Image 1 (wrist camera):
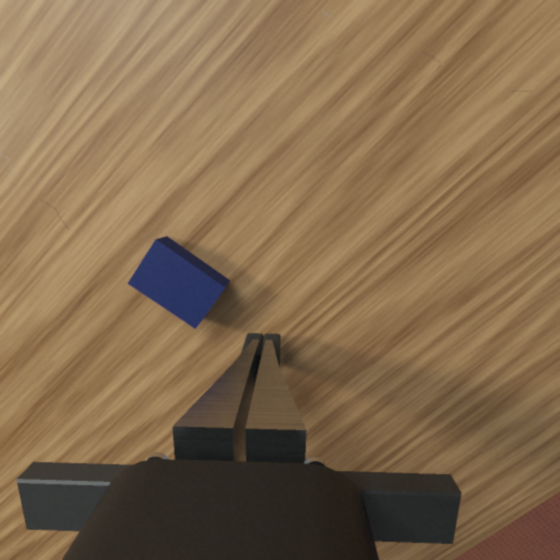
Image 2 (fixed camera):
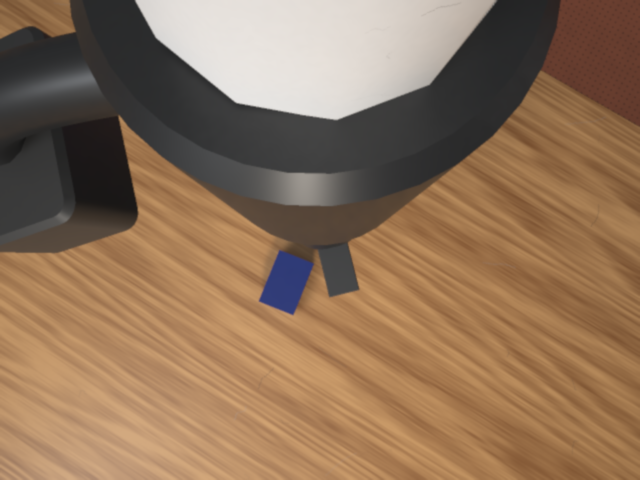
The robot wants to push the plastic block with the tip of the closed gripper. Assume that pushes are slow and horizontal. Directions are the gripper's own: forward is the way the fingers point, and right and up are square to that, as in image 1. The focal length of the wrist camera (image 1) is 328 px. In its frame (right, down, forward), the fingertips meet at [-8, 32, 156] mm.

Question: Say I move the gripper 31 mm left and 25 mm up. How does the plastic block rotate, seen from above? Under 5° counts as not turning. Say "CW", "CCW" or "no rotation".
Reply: no rotation

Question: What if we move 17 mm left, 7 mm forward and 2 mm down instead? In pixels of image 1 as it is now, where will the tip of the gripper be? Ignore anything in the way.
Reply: [231, 344]
